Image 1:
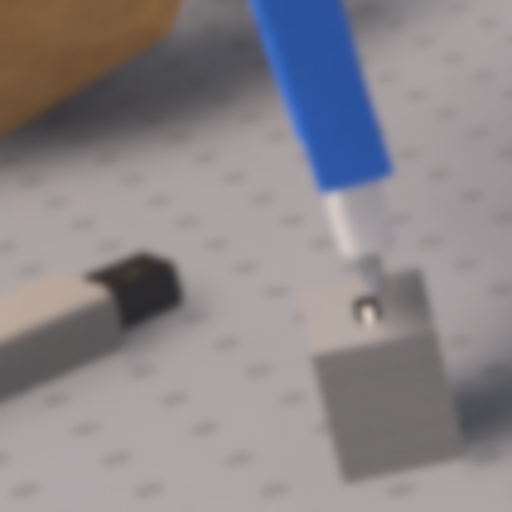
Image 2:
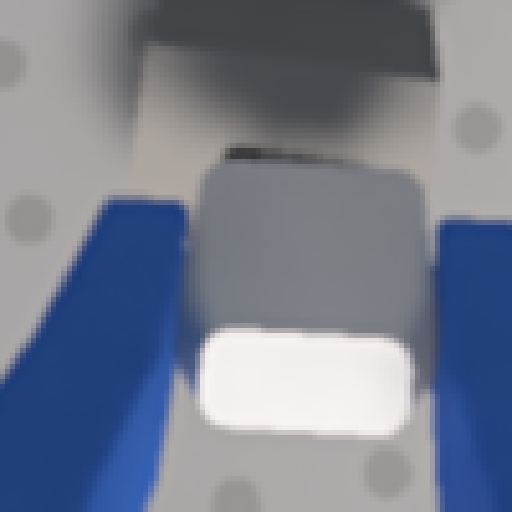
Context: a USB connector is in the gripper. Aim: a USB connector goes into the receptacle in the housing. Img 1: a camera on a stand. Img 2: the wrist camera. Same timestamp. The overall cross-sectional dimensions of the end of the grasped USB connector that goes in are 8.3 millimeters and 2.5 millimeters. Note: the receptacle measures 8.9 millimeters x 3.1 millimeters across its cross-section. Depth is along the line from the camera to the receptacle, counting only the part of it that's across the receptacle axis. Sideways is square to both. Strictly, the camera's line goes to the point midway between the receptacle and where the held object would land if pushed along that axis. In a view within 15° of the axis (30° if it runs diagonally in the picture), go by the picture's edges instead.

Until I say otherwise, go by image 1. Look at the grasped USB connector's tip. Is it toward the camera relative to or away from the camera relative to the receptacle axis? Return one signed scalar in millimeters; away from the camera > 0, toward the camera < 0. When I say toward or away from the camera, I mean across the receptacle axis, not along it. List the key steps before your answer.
Image 1: leading end at (374, 284), receptacle at (367, 309)
Image 2: leading end at (312, 175), receptacle at (279, 174)
Let g be the gap along the axis, d the offset away from image 1's camera, and s the offset to the right in image 1
s ≈ 1.7 mm
In image 1 it looks 3.0 mm out along the axis: 0.92 g + 0.39 d = 3.0
In image 2 it looks 2.3 mm across the axis (right is positive): -1.0 d + 0.03 s = 2.3
Solving: g = 4.2 mm, d = -2.2 mm
=> -2.2
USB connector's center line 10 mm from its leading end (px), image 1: (358, 214)
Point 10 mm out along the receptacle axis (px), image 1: (350, 240)
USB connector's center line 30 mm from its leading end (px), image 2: (306, 361)
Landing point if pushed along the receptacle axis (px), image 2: (313, 154)
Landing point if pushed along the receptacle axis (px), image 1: (381, 313)

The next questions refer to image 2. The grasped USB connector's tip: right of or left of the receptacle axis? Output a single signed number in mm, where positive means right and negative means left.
2.3

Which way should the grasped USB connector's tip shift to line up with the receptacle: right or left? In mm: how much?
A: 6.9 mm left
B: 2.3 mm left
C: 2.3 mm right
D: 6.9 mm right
B
